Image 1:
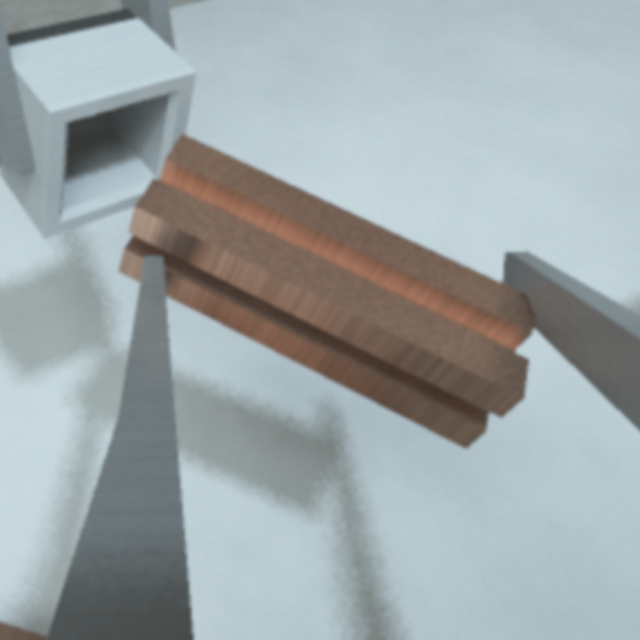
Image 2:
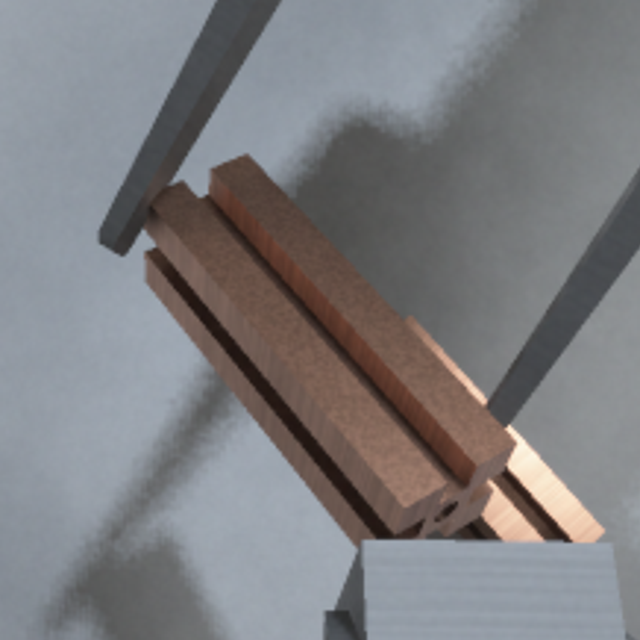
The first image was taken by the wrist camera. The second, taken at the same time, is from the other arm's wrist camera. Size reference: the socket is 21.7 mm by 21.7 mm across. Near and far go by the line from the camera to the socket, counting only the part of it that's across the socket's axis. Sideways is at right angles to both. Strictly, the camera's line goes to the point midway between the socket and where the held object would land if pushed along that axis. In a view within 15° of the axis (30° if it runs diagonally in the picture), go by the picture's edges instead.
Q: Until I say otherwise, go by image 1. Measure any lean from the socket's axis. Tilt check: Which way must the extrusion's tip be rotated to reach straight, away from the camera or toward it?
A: The tip must be rotated 26° away from the camera.

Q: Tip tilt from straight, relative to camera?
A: 26° toward the camera.

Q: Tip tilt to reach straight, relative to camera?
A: 26° away from the camera.

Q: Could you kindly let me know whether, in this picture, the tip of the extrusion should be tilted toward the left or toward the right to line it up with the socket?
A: The tip should be tilted toward the right.

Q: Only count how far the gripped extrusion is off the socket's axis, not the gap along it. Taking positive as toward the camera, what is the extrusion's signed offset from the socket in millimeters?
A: -2.8 mm

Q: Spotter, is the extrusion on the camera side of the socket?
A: No

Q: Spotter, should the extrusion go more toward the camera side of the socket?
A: Yes
